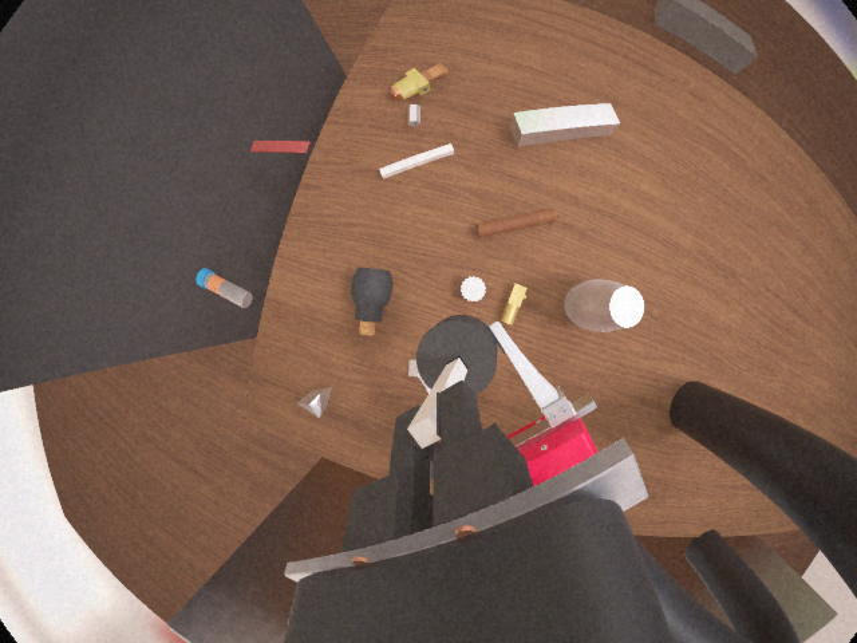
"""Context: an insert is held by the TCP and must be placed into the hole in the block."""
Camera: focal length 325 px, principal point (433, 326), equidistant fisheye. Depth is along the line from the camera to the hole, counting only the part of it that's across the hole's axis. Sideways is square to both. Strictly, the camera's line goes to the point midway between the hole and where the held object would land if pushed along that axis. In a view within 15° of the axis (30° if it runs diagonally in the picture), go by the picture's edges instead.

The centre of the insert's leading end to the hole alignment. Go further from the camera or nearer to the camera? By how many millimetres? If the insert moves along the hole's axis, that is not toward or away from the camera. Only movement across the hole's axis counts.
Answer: 0.0 mm
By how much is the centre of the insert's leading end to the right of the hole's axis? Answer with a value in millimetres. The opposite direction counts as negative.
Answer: 0.0
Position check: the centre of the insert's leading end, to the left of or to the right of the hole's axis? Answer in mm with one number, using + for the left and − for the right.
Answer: 0.0
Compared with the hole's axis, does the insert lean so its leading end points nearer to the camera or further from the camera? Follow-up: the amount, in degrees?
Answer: 0.0°
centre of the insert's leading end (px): (456, 367)
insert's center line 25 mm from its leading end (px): (450, 380)
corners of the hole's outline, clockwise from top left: (446, 363), (459, 355), (468, 369), (455, 377)
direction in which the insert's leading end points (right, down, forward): [0.20, -0.16, 0.97]
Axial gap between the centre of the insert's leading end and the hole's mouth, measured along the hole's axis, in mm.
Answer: Hard to tell at this size: probably 0 to 20 mm. A closer look would settle it.
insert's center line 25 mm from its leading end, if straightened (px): (450, 380)
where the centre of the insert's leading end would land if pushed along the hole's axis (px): (457, 366)
